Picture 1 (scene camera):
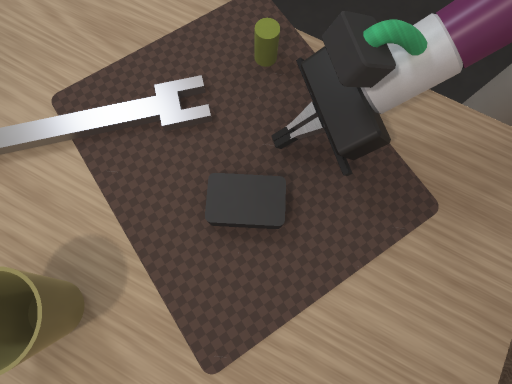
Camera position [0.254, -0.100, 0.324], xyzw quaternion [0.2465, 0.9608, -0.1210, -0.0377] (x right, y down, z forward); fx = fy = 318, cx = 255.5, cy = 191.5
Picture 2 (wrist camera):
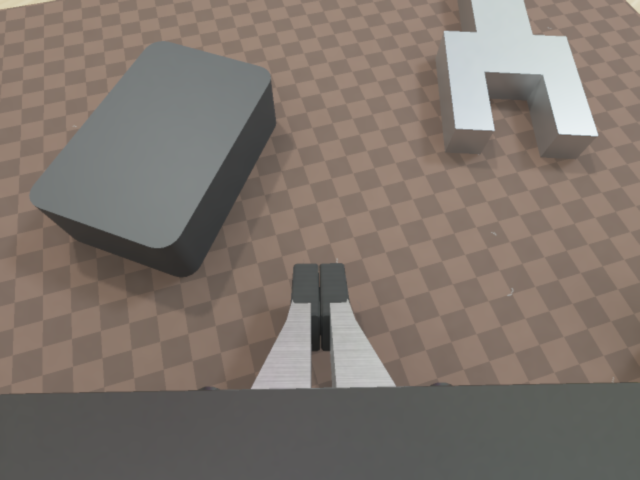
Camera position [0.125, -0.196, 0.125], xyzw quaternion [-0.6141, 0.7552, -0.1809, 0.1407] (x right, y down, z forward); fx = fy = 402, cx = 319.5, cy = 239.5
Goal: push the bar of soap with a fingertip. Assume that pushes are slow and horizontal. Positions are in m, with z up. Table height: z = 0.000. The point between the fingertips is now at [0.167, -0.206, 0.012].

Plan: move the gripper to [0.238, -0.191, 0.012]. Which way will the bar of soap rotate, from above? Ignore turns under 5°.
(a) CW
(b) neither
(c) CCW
c

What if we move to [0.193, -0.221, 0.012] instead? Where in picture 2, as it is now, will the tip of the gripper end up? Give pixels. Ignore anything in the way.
[347, 199]

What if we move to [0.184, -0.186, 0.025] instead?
[239, 220]
